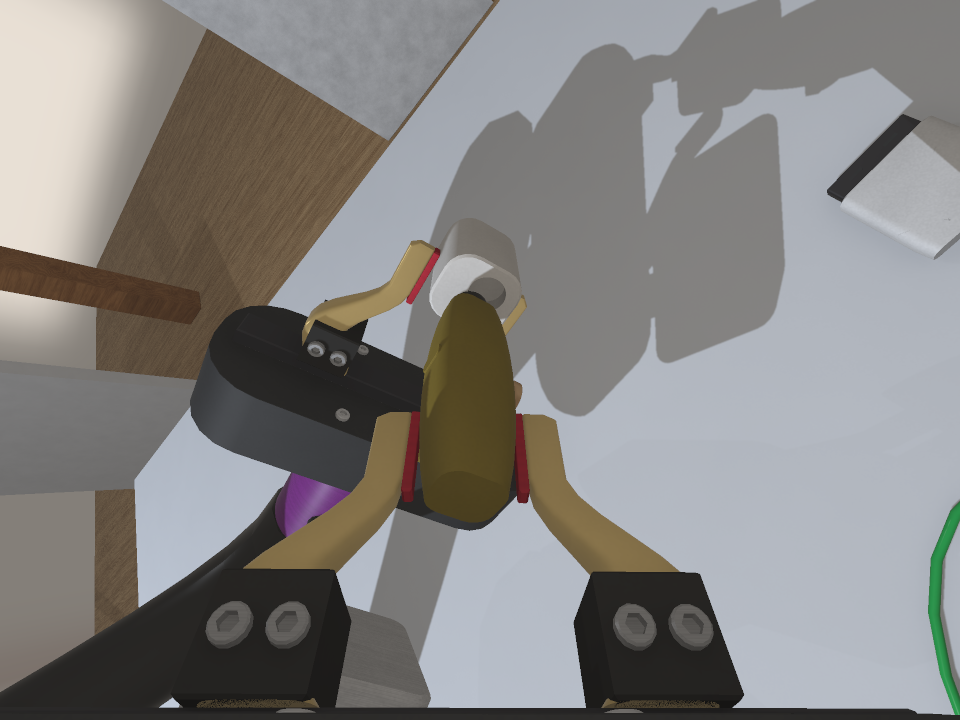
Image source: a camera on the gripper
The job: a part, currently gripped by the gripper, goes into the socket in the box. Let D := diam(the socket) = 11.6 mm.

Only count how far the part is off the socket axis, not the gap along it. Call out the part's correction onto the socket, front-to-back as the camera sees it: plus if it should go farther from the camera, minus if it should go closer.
-4 mm

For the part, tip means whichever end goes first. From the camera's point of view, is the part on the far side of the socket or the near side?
The far side

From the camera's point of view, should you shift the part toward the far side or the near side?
The near side

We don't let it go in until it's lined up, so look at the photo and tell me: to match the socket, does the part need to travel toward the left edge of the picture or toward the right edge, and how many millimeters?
Toward the right edge, 5 mm
